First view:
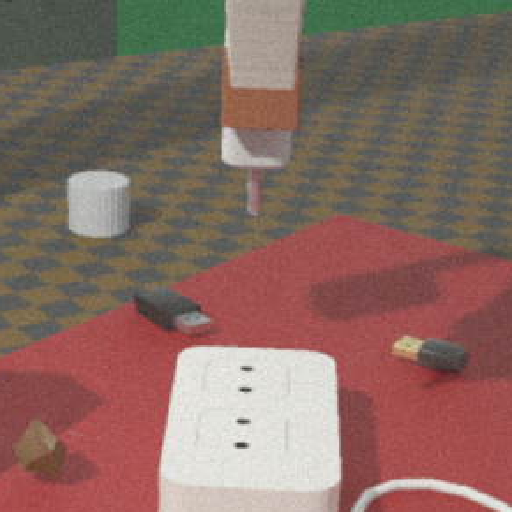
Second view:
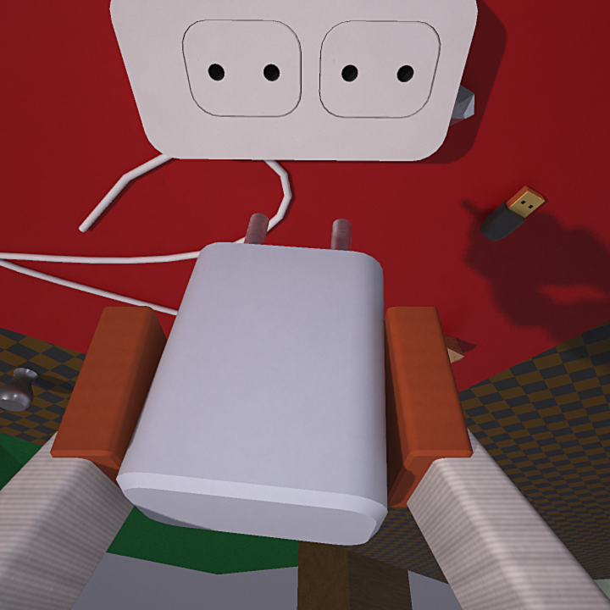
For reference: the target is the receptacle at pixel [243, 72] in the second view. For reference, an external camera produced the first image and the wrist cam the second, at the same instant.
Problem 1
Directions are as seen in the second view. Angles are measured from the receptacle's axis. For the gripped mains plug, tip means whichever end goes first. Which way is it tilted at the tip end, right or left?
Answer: right
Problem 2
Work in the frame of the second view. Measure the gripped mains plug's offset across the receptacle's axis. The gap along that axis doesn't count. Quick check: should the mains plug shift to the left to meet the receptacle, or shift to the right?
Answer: It should shift to the left.
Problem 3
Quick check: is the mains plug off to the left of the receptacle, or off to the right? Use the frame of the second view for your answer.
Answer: It's off to the right.
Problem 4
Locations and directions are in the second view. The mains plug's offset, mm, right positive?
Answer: 21.0 mm
